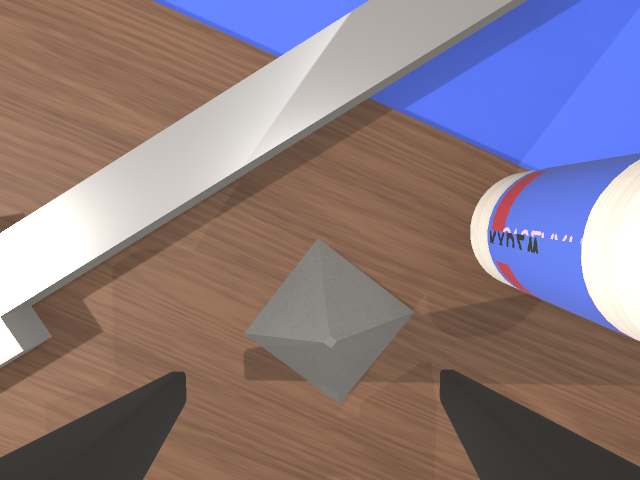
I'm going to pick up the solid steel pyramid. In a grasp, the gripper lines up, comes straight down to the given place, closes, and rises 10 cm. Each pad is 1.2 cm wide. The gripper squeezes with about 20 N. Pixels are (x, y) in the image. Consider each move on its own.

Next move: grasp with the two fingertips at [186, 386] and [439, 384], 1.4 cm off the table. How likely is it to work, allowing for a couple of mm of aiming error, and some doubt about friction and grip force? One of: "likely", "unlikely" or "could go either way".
unlikely

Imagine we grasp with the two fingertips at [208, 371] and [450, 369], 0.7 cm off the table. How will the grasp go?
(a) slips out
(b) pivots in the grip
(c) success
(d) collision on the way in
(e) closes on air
a
